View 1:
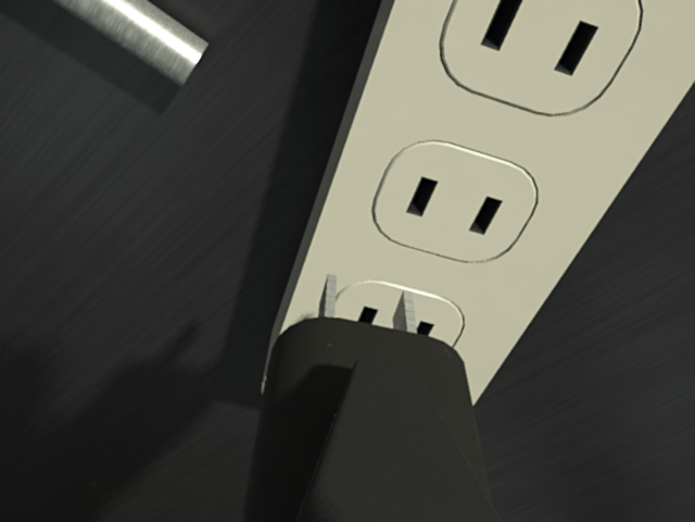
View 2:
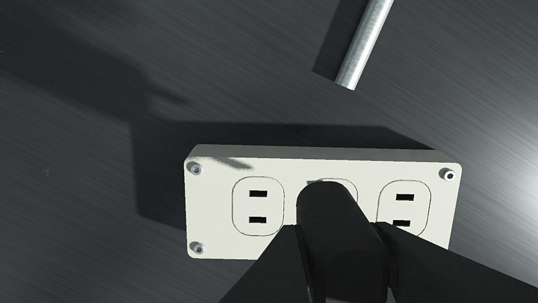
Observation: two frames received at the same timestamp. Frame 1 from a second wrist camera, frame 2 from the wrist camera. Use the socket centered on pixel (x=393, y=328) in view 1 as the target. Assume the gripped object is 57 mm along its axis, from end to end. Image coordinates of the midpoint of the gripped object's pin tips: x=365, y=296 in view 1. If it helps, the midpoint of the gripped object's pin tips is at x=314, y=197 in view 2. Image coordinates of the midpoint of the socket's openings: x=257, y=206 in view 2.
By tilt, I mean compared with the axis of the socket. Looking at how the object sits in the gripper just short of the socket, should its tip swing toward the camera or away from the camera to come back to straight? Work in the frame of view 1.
Its tip should swing 3° toward the camera.

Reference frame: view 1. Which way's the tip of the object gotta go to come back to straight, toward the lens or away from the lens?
Toward

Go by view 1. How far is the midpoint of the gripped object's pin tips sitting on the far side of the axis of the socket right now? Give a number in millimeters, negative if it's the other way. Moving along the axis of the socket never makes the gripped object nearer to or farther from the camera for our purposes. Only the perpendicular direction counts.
-25.6

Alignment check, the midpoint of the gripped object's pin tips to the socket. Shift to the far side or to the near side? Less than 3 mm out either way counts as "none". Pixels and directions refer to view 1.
Far side

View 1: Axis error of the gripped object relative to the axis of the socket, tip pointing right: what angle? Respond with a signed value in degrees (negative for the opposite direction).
-1

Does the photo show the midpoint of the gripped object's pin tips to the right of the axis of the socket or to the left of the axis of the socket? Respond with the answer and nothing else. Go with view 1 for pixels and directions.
Left

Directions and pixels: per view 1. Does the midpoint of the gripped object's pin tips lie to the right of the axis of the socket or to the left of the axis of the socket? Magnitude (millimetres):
Left, 5.1 mm

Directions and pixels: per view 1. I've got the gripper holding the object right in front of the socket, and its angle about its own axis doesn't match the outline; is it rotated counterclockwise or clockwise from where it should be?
It's rotated 4° counterclockwise from where it should be.

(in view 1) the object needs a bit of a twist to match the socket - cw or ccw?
cw

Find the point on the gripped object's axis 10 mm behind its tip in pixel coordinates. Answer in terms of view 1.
x=365, y=336

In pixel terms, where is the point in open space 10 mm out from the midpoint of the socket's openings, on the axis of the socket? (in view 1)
x=394, y=362

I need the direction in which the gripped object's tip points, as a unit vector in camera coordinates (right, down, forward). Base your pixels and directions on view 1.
[0.02, -0.56, 0.83]

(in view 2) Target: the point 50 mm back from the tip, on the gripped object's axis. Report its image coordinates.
x=347, y=274

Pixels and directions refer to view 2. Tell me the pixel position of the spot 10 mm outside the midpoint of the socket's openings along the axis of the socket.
x=257, y=217

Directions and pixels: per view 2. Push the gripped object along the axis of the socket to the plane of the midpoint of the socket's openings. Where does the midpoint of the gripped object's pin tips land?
x=309, y=179

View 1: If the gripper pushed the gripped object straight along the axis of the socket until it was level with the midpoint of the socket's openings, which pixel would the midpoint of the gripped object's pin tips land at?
x=366, y=230

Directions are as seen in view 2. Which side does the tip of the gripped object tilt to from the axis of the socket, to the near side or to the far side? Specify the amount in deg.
0 deg
